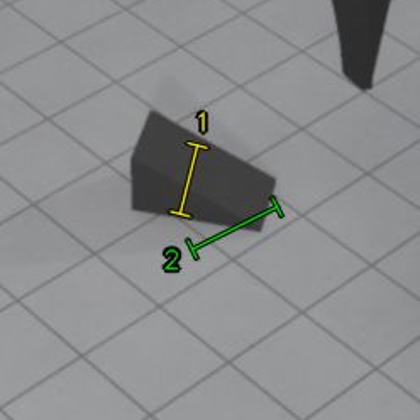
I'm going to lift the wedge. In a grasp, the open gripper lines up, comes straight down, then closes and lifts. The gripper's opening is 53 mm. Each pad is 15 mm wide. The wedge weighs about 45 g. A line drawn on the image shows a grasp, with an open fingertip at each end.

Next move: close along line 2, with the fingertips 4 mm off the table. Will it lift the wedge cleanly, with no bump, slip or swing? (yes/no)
no
